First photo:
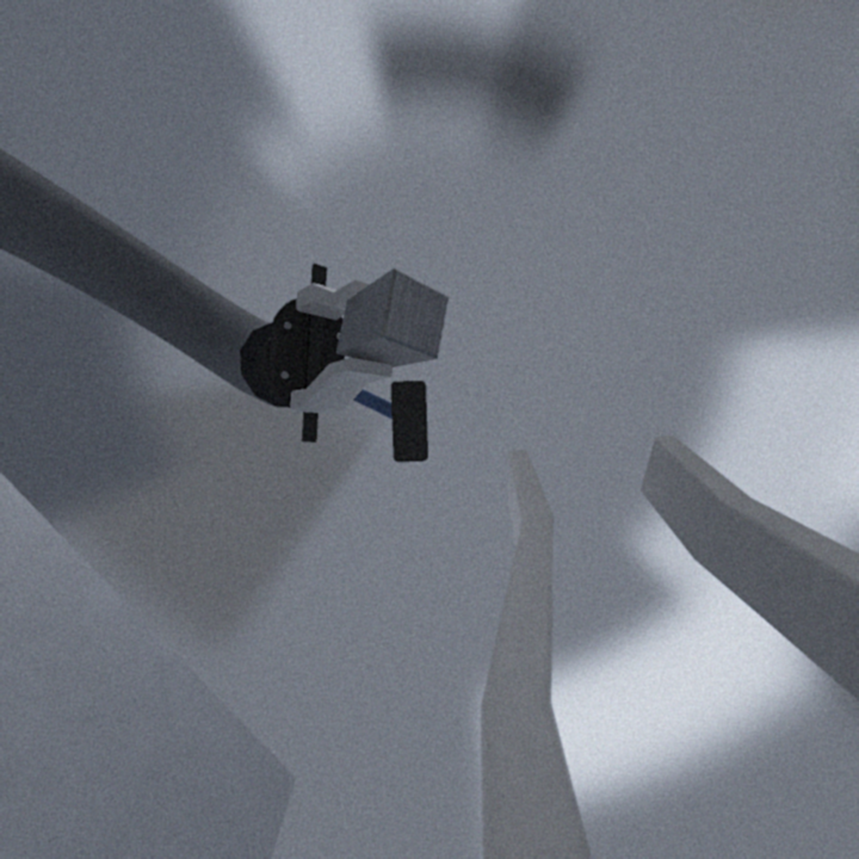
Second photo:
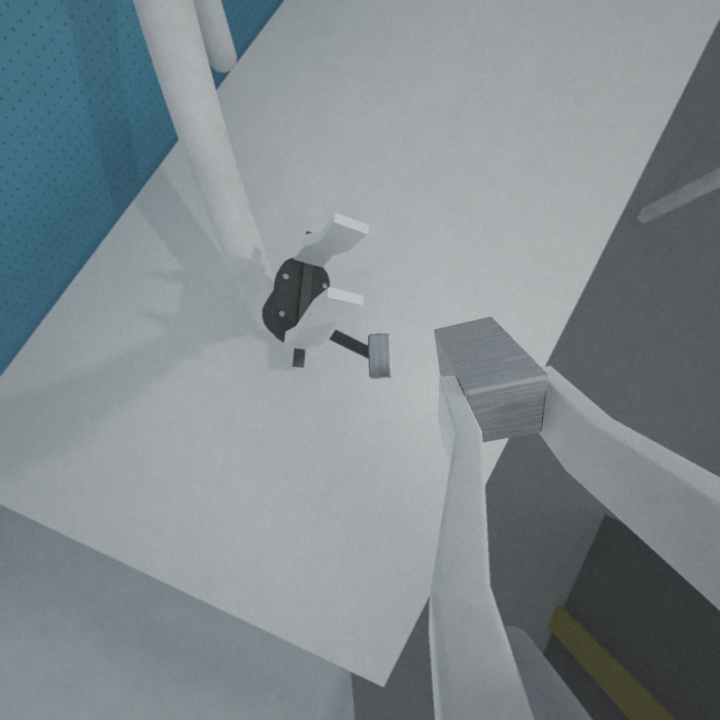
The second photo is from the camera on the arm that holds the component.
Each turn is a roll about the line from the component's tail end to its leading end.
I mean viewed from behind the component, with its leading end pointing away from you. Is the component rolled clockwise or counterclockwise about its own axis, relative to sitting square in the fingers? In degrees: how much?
counterclockwise, 8°
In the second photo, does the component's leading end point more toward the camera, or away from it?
away
